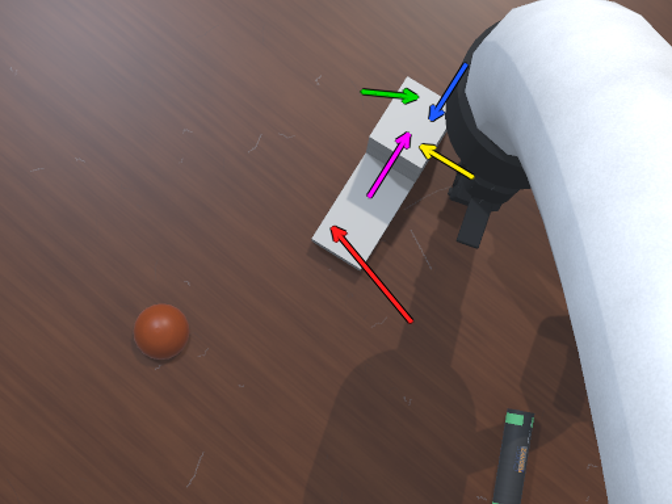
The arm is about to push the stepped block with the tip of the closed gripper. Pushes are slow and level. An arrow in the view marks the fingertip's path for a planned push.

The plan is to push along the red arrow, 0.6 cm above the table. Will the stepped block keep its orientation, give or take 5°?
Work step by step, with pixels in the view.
The push goes from [410, 321] to [333, 228].
In the view, it goes mostly up.
The center of mass is at [398, 152]. Projected to the push's height, it's at [396, 158].
The push's line passes left of the center of mass.
Pushing up, left of the center of mass, turns it clockwise.
Answer: No
